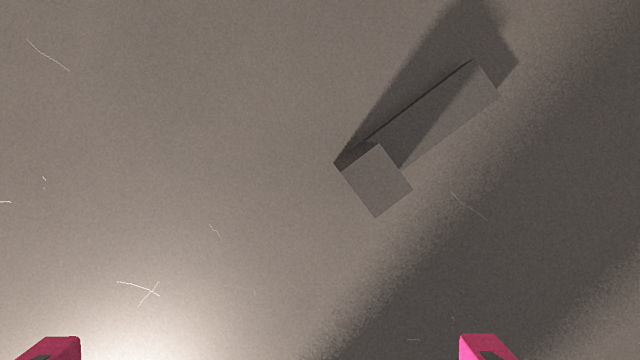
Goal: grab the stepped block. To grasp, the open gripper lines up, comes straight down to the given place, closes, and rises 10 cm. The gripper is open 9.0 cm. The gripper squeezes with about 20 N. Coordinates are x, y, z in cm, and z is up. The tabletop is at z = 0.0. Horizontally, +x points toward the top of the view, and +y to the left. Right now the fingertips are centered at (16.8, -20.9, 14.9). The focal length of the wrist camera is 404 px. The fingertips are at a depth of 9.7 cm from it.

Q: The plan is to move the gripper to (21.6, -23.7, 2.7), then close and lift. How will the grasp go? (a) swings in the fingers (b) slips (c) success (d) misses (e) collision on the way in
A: b
